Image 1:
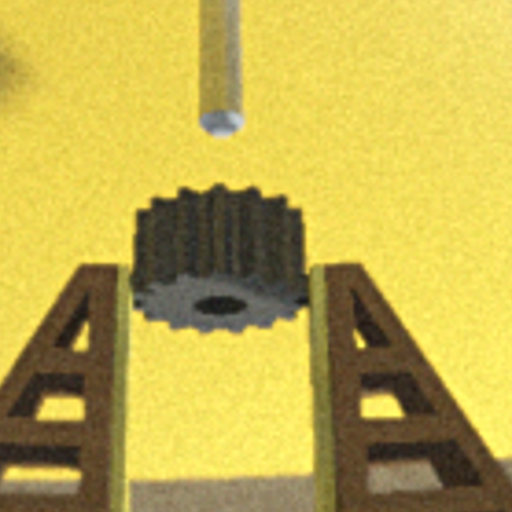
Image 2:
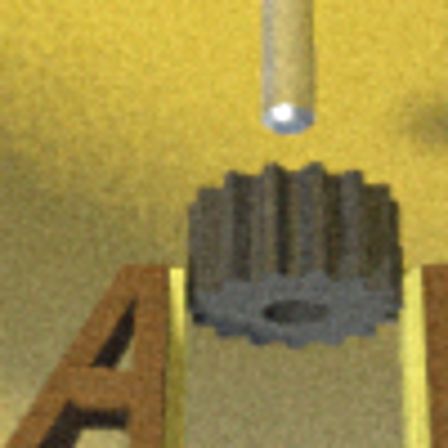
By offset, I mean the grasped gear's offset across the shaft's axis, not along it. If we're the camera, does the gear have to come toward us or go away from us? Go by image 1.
toward us
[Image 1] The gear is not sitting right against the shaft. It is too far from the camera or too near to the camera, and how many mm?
Too far from the camera, by 3 mm.
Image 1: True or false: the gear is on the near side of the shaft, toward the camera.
False
